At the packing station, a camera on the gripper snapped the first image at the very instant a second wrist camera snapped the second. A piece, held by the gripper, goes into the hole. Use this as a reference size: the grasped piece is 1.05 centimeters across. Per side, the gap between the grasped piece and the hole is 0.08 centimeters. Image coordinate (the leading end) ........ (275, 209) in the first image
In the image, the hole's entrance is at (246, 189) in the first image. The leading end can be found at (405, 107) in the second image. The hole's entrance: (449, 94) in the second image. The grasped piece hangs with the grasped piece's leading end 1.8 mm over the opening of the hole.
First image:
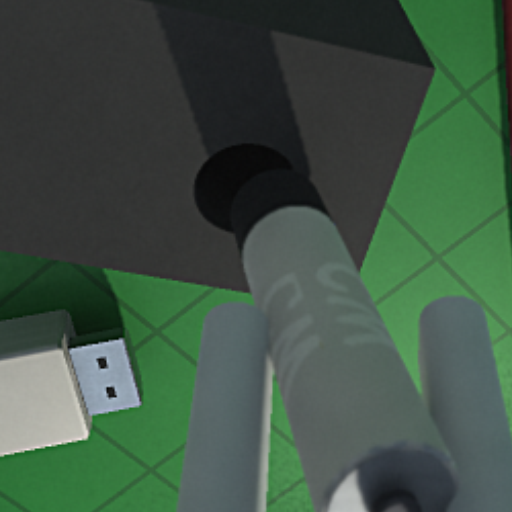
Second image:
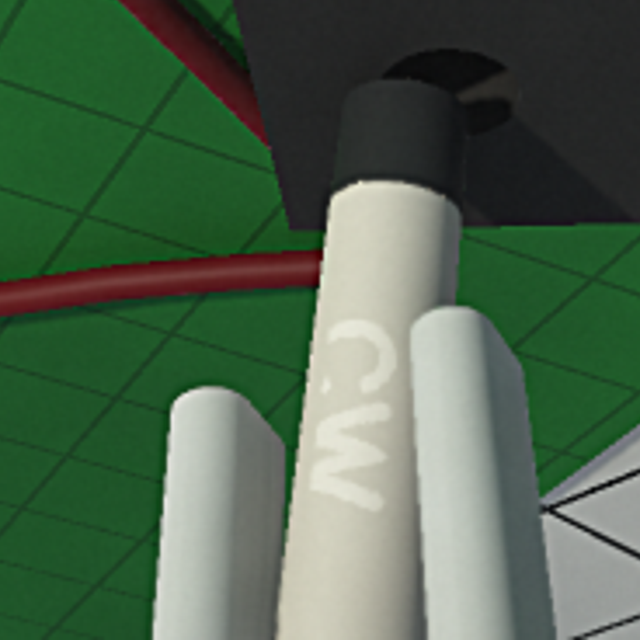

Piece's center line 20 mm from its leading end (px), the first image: (315, 310)
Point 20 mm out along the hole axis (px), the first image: (255, 304)
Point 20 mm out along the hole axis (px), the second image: (449, 316)
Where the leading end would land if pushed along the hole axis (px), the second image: (406, 90)
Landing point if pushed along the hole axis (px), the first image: (274, 201)
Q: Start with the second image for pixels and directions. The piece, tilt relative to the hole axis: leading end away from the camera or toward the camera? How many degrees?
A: 7° toward
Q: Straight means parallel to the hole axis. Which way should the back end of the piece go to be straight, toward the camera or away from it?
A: Toward the camera, by 7°.
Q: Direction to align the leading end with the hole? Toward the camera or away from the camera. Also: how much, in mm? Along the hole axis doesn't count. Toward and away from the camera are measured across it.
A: 0.4 mm away
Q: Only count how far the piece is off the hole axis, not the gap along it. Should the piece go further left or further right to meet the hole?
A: right
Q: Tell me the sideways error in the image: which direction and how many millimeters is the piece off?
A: Left, 3.6 mm
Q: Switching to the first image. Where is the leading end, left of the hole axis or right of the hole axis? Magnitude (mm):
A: 3.1 mm right
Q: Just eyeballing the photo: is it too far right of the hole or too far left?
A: It's too far right.
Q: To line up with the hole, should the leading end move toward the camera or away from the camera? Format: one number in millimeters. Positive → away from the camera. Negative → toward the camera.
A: -2.0
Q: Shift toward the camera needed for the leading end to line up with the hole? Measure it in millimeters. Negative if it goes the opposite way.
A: 2.0
